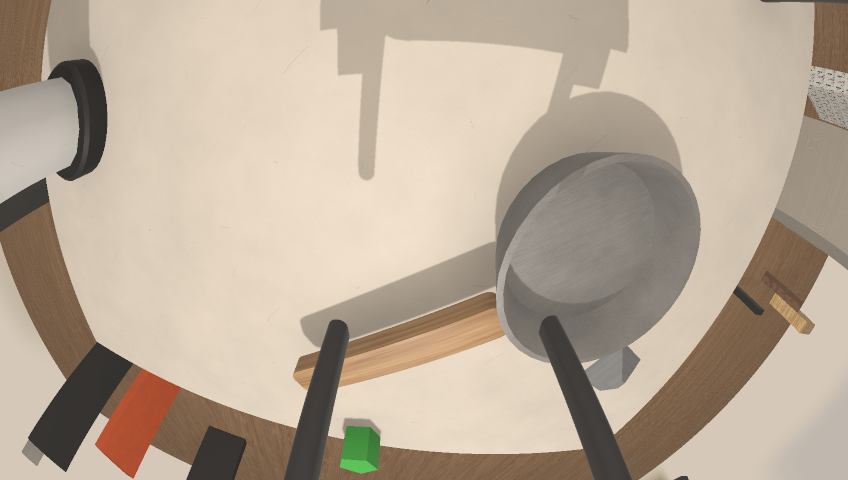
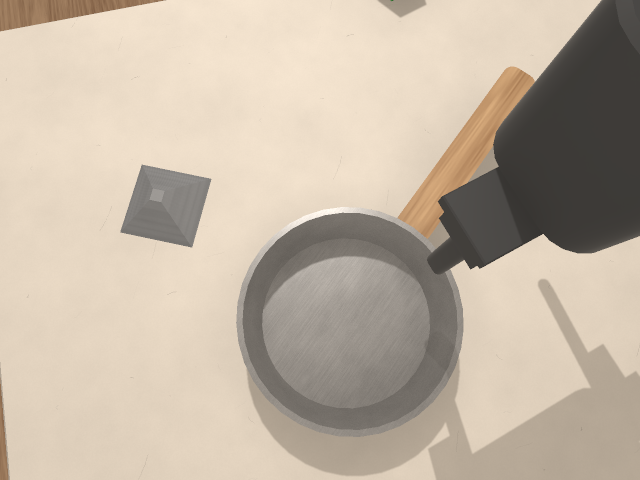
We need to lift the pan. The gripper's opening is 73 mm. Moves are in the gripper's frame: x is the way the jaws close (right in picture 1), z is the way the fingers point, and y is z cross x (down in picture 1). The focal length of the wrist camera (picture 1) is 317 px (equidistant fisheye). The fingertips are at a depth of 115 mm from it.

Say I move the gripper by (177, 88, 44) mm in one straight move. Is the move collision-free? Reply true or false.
false

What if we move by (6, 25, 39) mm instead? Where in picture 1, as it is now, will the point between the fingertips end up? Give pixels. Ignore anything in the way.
(449, 313)

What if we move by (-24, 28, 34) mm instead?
(391, 323)
